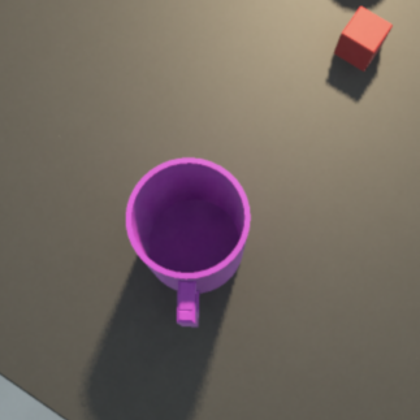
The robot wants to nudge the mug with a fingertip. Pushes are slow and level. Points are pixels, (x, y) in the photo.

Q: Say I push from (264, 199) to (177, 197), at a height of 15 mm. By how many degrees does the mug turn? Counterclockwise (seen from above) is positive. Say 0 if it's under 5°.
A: 43
